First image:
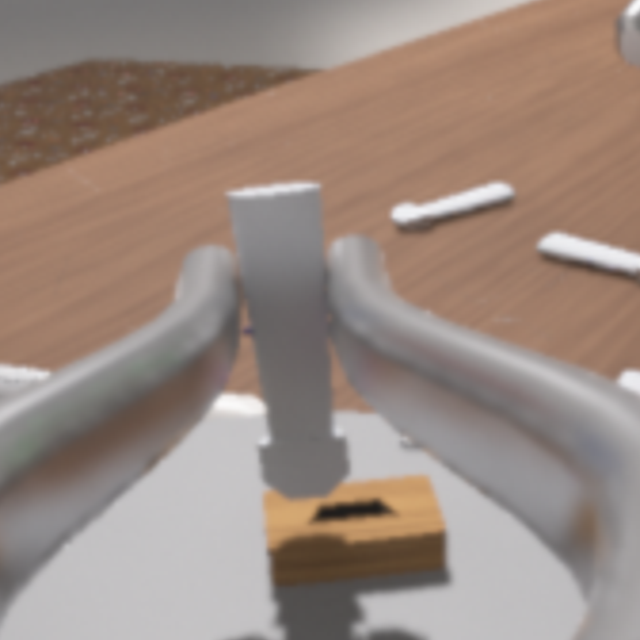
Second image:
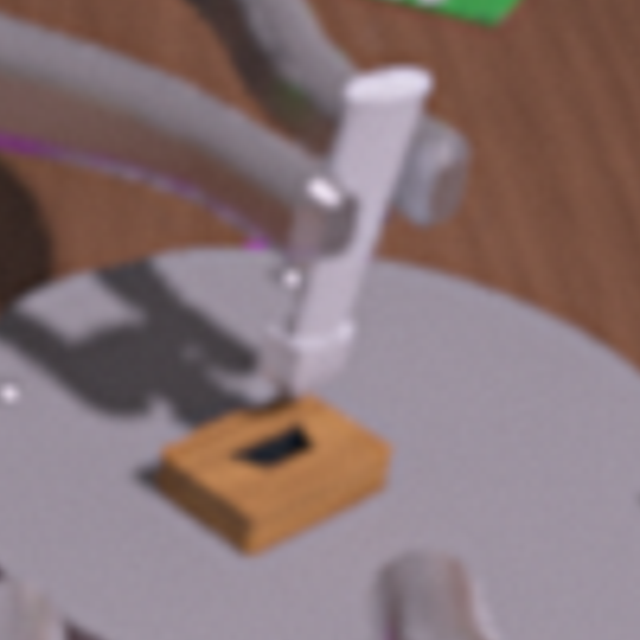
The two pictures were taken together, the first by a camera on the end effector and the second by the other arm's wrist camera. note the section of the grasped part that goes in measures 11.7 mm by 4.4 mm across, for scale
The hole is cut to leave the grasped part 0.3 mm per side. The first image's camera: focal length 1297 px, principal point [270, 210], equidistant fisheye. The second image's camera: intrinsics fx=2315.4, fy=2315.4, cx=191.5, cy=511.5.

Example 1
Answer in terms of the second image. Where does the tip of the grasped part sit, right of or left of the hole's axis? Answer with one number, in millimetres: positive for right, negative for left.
1

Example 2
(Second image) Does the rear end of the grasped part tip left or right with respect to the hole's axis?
Right

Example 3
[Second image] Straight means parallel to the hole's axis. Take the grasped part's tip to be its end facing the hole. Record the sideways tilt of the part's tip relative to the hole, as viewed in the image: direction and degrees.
Left, 6°

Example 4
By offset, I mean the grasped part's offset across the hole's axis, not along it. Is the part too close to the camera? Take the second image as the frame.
No.

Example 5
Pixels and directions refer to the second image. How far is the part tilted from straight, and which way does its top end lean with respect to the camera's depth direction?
3 degrees, top end toward the camera

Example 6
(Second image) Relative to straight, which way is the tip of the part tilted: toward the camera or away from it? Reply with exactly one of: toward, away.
away
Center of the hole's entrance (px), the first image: [351, 510]
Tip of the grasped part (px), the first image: [309, 496]
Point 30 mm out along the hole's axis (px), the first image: [338, 305]
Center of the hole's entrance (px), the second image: [277, 448]
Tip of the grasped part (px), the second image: [298, 390]
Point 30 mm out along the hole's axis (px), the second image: [311, 224]
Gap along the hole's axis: 4 mm
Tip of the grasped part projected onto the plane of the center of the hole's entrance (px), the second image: [294, 421]
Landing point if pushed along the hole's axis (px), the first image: [311, 525]
